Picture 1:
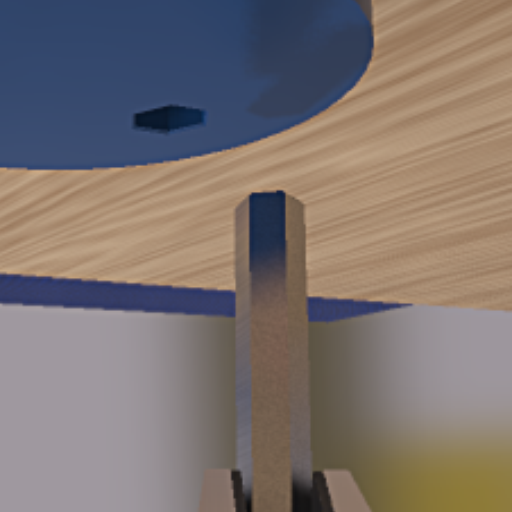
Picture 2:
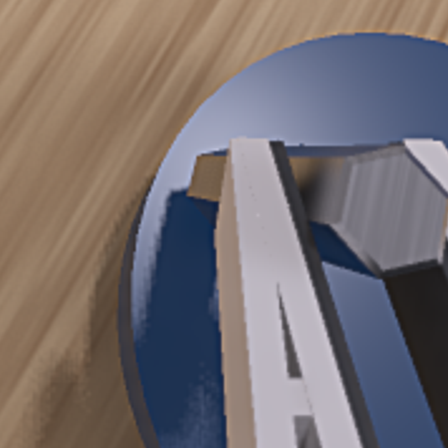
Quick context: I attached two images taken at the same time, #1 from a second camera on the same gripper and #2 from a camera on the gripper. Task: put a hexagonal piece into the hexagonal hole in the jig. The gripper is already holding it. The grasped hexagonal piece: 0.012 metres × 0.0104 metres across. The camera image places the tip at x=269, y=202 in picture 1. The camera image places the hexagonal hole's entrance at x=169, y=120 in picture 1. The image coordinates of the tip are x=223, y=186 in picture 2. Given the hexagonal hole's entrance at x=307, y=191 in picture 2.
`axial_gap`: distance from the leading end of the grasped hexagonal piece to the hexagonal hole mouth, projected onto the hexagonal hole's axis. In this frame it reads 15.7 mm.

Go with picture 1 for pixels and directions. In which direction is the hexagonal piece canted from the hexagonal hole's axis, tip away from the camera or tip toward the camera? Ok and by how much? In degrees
away, 10°
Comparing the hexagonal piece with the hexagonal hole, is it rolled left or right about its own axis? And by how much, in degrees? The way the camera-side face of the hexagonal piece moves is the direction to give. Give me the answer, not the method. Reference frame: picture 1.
right, 18°
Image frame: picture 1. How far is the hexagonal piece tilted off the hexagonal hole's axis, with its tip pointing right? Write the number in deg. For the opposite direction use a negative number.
2
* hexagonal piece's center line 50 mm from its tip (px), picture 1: x=274, y=491
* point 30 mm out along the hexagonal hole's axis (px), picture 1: x=178, y=291
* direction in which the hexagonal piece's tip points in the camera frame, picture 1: [0.01, -0.98, 0.21]
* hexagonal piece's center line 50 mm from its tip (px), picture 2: x=320, y=200
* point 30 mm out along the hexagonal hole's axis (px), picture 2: x=351, y=160
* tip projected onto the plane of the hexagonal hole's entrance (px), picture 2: x=209, y=201
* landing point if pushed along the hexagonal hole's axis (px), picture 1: x=264, y=112
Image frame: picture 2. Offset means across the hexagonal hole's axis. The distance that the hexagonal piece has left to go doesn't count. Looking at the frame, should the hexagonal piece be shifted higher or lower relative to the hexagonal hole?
Higher
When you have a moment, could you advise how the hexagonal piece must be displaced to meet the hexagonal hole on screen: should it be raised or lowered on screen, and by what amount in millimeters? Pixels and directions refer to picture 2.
Raised, 1.4 mm
